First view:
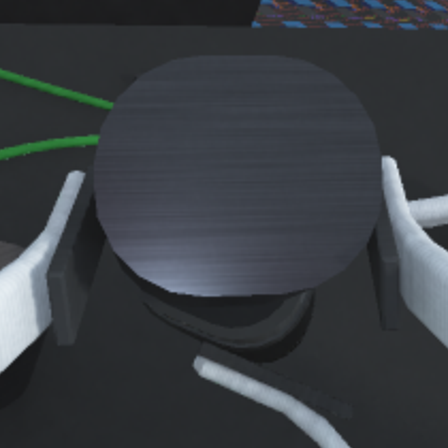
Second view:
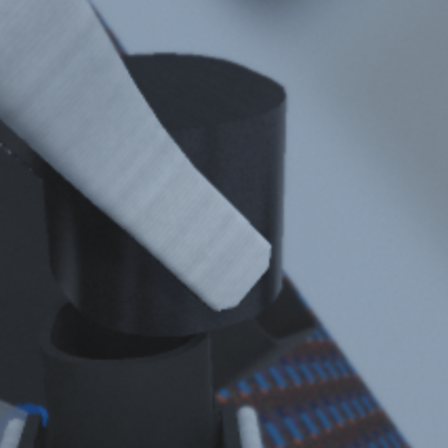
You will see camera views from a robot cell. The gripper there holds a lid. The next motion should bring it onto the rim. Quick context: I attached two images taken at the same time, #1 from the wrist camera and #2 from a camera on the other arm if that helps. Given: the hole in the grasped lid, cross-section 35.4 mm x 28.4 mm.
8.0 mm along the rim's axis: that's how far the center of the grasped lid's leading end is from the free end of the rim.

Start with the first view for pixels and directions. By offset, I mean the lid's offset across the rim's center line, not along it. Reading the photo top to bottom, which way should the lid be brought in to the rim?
Toward the bottom
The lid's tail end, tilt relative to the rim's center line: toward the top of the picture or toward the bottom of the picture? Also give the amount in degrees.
Down, 2 degrees
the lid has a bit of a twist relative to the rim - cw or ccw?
ccw
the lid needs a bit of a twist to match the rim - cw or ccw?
cw
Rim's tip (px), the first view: [215, 247]
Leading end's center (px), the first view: [226, 203]
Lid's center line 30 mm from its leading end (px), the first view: [240, 169]
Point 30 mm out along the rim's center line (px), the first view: [197, 217]
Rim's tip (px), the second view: [125, 320]
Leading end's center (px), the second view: [163, 270]
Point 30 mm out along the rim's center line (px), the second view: [112, 136]
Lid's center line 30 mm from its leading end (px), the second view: [156, 87]
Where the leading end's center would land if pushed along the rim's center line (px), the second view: [166, 317]
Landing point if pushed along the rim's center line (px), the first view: [229, 211]
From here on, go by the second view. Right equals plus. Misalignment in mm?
6.5 mm
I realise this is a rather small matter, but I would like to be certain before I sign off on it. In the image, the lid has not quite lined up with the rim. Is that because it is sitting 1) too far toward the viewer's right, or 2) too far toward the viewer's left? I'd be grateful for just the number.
1
